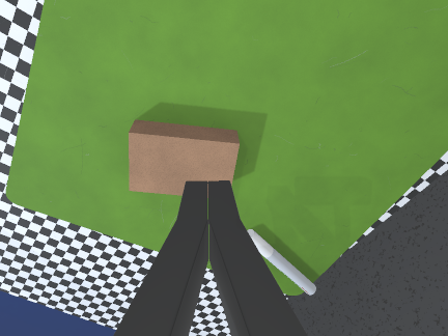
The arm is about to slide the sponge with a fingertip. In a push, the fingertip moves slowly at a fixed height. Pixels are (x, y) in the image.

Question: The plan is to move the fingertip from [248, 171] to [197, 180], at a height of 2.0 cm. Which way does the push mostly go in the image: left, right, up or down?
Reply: left

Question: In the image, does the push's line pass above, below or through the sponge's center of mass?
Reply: Below it

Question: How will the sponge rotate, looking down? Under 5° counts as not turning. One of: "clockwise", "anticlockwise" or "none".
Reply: clockwise
